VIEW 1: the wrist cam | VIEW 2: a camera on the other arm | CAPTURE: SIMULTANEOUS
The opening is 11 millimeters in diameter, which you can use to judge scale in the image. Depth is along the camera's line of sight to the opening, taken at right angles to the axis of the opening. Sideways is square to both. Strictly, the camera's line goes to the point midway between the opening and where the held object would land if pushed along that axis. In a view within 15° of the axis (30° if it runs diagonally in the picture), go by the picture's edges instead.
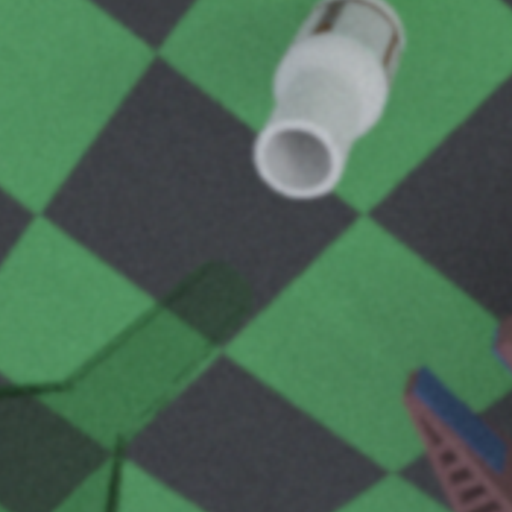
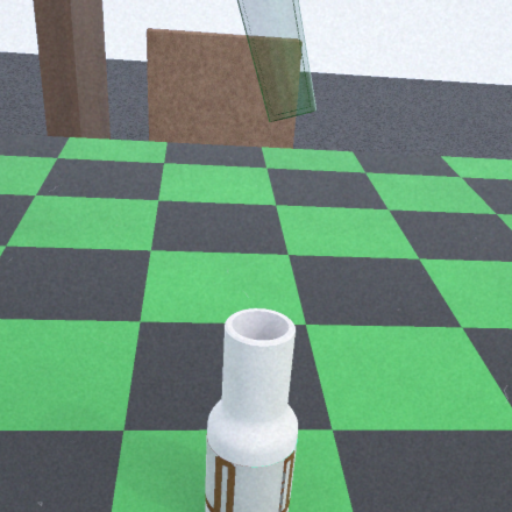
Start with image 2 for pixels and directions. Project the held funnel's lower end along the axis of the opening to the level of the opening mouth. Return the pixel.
(275, 319)
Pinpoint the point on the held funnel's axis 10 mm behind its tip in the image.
(279, 51)
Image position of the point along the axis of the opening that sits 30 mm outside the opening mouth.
(271, 172)
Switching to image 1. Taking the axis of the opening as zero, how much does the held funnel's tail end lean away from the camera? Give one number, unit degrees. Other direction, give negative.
13
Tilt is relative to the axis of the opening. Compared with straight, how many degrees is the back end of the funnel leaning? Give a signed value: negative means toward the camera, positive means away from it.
+13°
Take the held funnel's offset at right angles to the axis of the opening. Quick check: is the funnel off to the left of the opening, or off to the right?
It's off to the left.
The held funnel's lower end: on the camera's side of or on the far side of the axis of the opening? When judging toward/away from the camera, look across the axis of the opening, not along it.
Camera's side
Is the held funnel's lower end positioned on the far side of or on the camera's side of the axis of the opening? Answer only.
Camera's side
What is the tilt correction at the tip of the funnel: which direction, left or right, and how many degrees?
Left, 17°
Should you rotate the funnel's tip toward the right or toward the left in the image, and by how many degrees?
Toward the left, 17°
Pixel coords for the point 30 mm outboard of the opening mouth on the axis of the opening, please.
(246, 271)
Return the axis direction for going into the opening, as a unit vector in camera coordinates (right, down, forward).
[0.22, -0.55, 0.80]
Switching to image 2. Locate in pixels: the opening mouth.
(260, 325)
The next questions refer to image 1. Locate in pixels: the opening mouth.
(297, 160)
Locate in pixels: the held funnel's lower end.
(226, 287)
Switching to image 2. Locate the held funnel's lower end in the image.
(292, 116)
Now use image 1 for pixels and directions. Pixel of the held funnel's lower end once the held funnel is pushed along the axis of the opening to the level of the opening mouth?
(297, 138)
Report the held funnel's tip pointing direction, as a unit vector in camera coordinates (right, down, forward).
[0.55, -0.54, 0.64]
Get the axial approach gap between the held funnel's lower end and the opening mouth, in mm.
38.7
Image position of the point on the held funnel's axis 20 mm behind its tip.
(120, 388)
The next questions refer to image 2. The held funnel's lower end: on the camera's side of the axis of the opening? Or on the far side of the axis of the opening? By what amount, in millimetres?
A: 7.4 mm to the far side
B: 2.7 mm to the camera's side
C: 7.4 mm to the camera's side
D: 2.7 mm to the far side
D
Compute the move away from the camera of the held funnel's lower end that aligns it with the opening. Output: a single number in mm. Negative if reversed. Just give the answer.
-2.7
